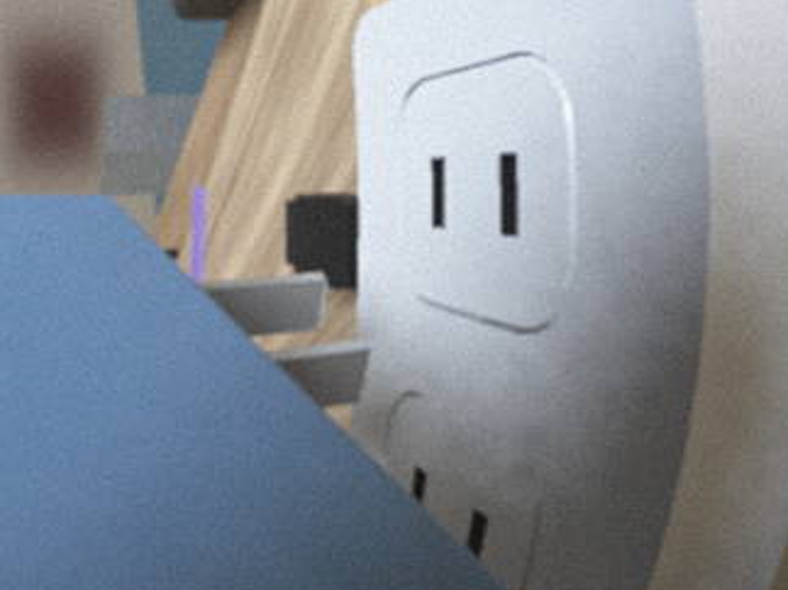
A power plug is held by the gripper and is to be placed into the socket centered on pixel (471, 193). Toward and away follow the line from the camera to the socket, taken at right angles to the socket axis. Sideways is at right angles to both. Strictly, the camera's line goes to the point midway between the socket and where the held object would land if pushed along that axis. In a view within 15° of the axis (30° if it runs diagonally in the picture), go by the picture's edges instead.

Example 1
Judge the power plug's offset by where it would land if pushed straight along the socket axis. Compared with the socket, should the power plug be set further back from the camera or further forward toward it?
Further forward
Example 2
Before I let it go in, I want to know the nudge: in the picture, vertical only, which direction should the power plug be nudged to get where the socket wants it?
Up
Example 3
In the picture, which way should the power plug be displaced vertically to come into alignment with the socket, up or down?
Up
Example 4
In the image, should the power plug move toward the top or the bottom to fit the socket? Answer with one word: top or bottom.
top
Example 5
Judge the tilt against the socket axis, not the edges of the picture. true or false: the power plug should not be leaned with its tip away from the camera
false
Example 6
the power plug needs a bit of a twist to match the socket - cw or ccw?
ccw
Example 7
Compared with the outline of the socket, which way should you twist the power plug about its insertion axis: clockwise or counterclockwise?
Twist it counterclockwise.
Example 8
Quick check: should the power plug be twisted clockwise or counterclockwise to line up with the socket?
counterclockwise
